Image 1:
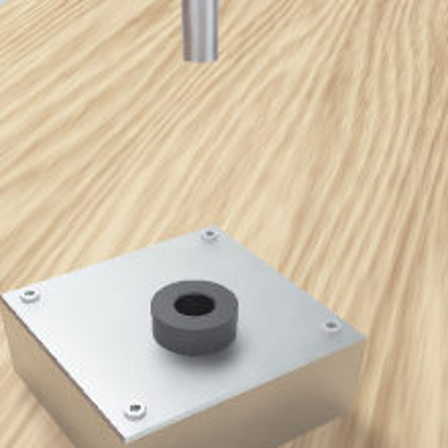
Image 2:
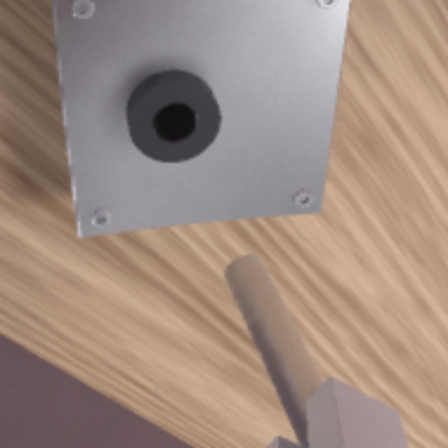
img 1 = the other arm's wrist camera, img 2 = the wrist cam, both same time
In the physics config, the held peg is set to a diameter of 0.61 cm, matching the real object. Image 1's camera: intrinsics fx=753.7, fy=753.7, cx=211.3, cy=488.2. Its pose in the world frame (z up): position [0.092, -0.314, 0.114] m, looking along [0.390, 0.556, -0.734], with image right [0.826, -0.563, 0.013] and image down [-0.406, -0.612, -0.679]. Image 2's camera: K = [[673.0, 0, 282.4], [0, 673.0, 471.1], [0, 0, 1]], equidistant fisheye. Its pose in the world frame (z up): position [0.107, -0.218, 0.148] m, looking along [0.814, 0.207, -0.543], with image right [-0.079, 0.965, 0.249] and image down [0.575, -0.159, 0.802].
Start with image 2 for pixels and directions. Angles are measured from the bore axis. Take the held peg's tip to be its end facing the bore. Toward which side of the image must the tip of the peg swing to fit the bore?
Right

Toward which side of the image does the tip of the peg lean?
Left

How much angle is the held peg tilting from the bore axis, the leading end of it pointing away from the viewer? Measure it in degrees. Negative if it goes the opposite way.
-4.8

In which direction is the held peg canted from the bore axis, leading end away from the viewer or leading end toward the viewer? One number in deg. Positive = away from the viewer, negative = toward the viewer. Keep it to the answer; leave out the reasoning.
-4.8

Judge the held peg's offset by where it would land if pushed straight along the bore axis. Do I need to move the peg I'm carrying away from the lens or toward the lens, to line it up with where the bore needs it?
I need to move it toward the lens.

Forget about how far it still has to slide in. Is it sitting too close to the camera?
No
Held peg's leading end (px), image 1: [200, 58]
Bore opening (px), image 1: [194, 303]
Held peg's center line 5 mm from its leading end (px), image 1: [200, 23]
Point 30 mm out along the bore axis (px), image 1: [194, 155]
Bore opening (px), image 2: [175, 123]
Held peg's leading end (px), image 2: [244, 270]
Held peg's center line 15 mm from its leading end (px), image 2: [278, 342]
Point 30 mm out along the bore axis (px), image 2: [199, 201]
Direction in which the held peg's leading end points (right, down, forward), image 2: [-0.34, -0.81, 0.47]
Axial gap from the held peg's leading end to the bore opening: 43.5 mm
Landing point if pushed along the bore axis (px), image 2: [198, 140]
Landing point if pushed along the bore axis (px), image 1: [200, 287]
